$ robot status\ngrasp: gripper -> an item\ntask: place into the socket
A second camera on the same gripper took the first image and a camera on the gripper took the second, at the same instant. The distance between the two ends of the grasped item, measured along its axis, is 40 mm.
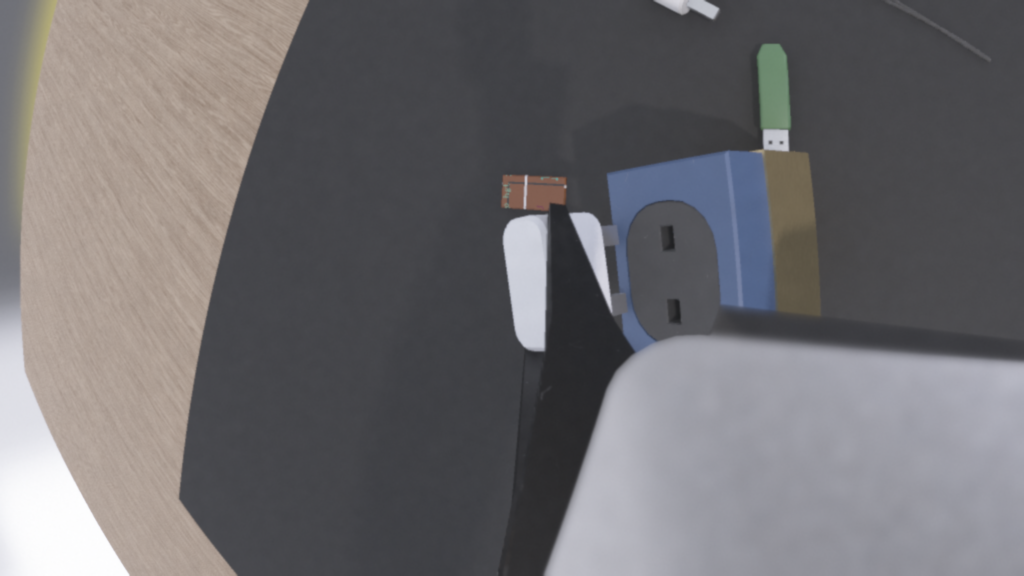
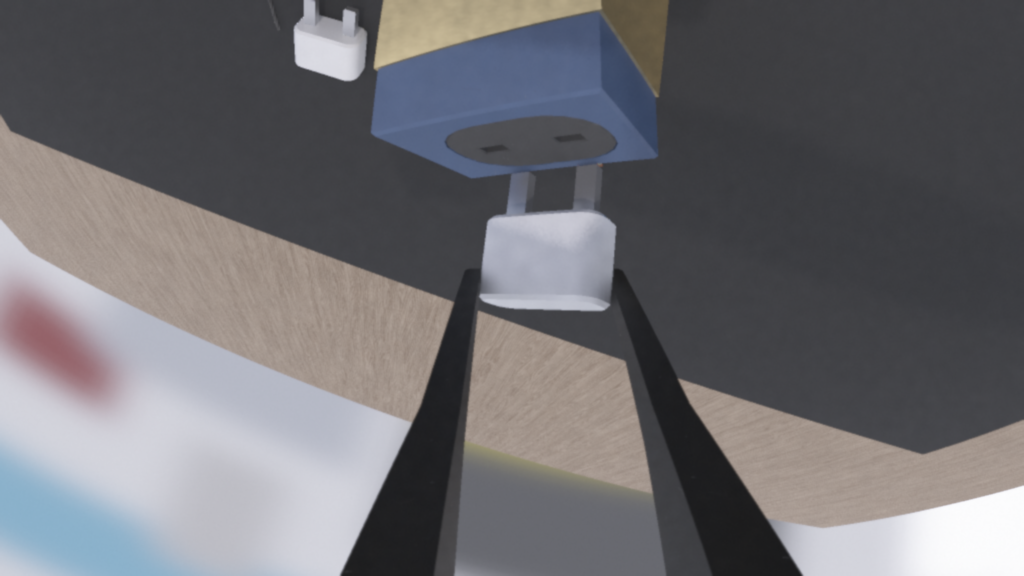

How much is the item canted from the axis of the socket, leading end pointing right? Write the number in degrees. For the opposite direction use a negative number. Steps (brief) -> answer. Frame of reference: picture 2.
Leading end at (555, 170)
30 mm back along its center line: (545, 268)
If it were straight, that would be at (554, 270)
The difference has a component of 8.4 px left
At about 3.52 px/mm, that's 8.4 / 3.52 = 2.4 mm
Its tail end leans asin(2.4 / 30) = 5° that way, so its leading end points right
Final answer: 5
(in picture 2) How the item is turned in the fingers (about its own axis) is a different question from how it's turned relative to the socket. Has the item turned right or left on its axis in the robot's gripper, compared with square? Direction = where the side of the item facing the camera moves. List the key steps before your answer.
Across its leading end, its midline runs from (515, 174) to (599, 165)
Square in the fingers, that would run from (508, 165) to (603, 175)
So it's rolled about 31° left
Final answer: Left
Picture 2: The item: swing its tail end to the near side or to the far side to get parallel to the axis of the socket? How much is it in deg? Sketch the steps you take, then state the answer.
If it were straight, the item would be seen about 74° from end-on
It's seen about 68° from end-on
Its tail end leans 74 - 68 = 6° to the near side, so its leading end points to the far side
Final answer: Far side, 6°
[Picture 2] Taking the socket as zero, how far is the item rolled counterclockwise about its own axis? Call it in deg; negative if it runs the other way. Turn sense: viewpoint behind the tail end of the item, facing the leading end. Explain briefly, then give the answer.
Across its leading end, its midline runs from (515, 174) to (599, 165)
Matched to the socket, that would run from (513, 173) to (600, 166)
So it's rolled about 3° counterclockwise
Final answer: 3
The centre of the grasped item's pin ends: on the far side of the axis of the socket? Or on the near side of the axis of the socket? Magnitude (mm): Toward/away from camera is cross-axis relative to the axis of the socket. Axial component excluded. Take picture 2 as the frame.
Far side, 19.6 mm
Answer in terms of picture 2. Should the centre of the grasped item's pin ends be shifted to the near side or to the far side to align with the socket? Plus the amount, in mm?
Near side, 19.6 mm
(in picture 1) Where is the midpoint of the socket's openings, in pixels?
(670, 275)
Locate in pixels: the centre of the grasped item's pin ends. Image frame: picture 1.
(618, 269)
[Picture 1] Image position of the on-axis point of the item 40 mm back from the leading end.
(528, 284)
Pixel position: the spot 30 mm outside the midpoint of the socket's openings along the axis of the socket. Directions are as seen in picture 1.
(597, 291)
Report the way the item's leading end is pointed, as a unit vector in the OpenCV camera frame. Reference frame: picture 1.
[0.74, -0.12, 0.66]
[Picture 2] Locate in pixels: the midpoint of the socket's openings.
(530, 144)
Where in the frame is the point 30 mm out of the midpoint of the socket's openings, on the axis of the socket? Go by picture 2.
(528, 258)
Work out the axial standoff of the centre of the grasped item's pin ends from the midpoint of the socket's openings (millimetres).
1.2 mm
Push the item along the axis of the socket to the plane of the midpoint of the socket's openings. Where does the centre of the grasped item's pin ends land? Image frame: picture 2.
(555, 166)
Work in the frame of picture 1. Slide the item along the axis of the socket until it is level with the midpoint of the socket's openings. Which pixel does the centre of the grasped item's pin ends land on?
(621, 268)
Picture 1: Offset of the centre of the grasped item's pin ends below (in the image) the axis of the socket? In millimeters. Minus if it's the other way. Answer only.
-5.1
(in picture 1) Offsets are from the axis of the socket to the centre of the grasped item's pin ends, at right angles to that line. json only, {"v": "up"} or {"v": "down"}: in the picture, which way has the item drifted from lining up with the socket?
{"v": "up"}
